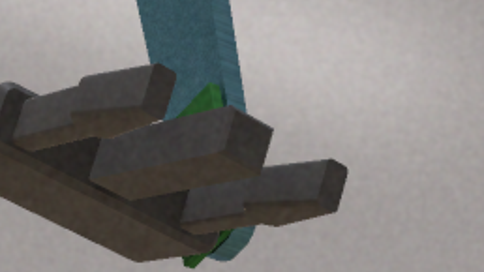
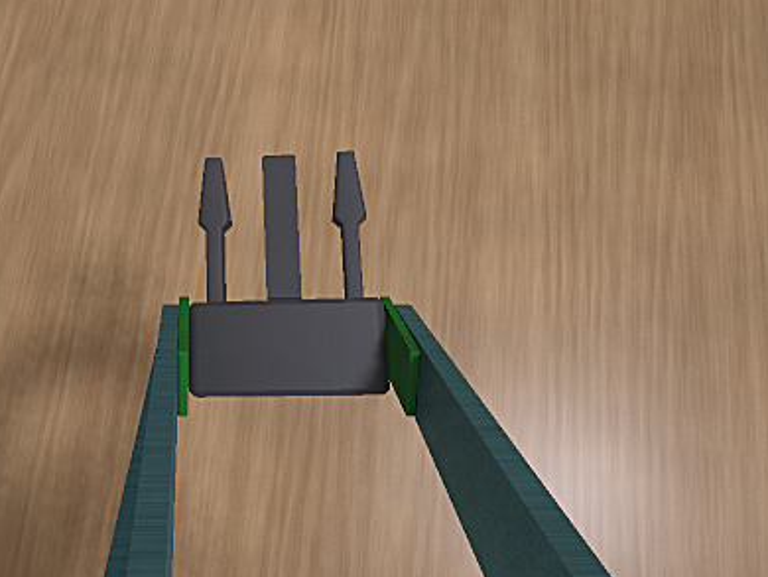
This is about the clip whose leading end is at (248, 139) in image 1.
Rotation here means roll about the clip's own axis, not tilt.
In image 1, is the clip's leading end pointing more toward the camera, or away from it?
toward
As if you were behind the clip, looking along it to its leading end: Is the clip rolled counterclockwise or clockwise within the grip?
counterclockwise
